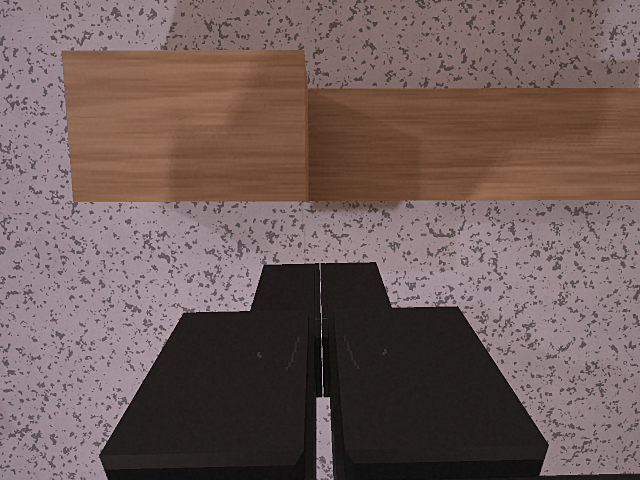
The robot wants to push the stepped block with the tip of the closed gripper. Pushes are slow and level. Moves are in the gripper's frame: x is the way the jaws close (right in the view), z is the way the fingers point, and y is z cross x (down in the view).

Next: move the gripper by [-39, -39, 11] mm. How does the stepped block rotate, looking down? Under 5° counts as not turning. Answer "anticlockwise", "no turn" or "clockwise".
clockwise

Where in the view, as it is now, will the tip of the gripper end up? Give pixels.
[171, 143]
